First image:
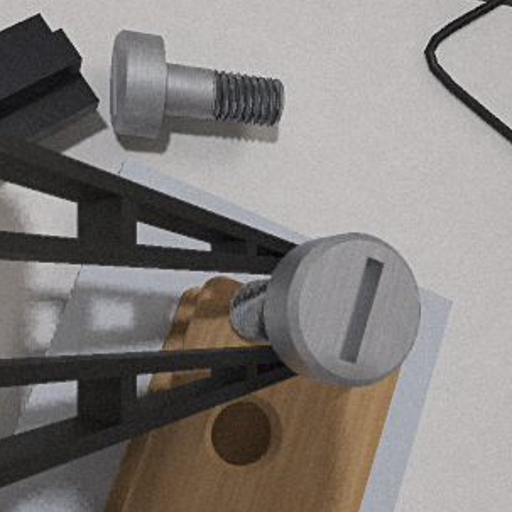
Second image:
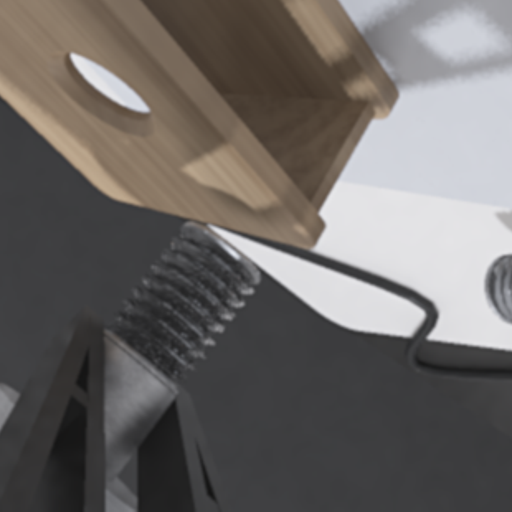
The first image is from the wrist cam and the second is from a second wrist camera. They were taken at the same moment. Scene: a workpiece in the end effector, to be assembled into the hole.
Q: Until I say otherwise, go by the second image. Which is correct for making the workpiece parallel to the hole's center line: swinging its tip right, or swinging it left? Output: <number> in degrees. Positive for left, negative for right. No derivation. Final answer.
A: 5
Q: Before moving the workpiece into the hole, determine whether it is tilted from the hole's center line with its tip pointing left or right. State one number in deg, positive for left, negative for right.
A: -5
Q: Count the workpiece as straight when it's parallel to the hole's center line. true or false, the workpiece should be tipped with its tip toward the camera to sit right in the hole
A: false
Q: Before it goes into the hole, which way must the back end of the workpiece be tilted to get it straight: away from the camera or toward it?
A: The back end must be tilted 4° toward the camera.
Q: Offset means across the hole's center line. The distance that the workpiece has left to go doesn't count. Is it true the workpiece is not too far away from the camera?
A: No
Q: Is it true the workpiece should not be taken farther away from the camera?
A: Yes
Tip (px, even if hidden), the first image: [257, 310]
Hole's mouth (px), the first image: [244, 434]
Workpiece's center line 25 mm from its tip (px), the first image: [300, 310]
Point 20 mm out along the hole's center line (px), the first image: [269, 441]
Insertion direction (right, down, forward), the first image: [-0.39, 0.07, 0.92]
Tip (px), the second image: [223, 249]
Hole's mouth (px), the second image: [100, 95]
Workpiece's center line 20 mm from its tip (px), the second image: [150, 346]
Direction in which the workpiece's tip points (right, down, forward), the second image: [0.63, -0.74, 0.26]
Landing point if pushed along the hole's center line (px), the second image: [244, 215]
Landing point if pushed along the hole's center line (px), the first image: [248, 312]
